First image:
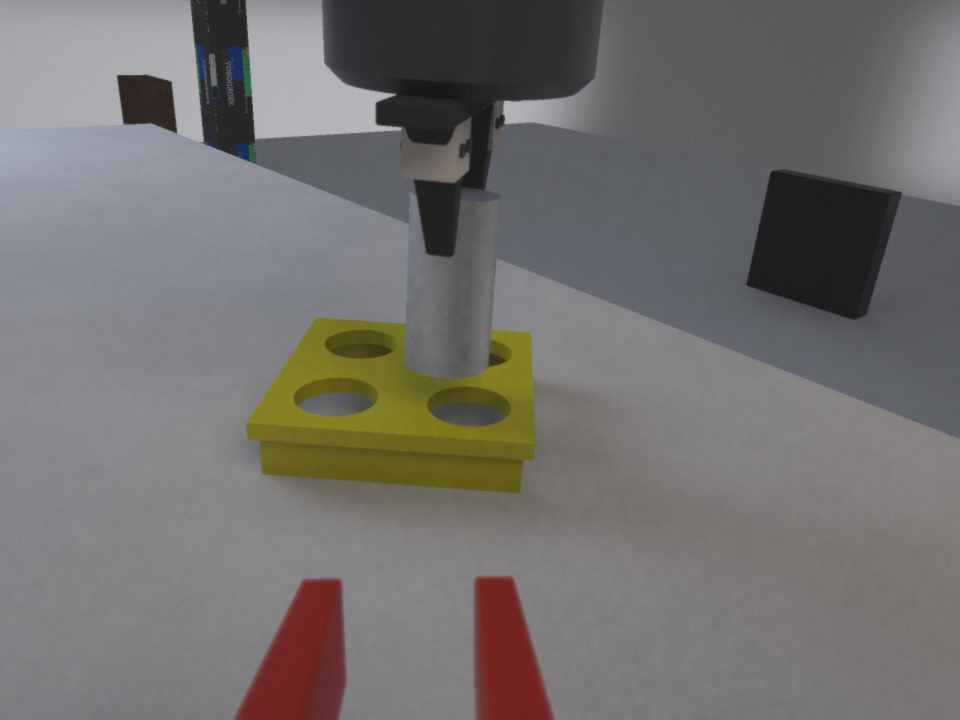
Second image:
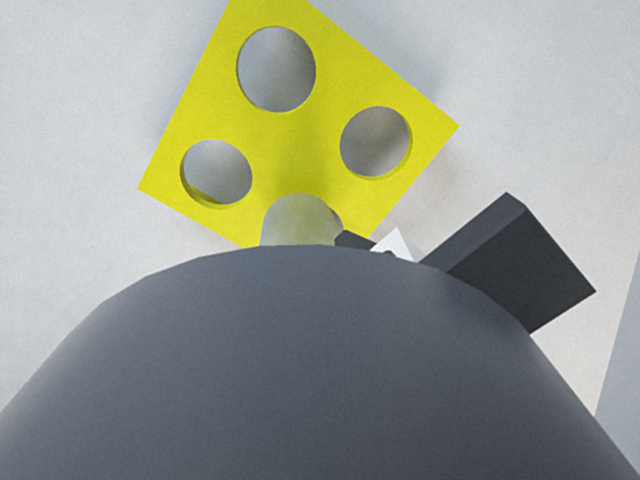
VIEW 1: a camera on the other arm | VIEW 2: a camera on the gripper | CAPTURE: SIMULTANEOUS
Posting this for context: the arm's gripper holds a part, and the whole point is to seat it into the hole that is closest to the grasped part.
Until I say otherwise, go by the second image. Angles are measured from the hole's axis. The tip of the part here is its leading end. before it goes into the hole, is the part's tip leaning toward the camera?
no
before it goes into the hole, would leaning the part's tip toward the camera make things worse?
no
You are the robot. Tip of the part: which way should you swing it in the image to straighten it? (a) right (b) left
a
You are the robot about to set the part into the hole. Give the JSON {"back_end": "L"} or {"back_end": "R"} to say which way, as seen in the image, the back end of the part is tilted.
{"back_end": "R"}
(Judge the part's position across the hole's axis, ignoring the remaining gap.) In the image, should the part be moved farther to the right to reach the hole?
Yes
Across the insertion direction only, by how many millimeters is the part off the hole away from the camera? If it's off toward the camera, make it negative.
-9.3 mm
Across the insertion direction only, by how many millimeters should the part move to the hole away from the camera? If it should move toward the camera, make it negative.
+9.3 mm
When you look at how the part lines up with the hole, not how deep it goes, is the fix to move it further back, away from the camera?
Yes
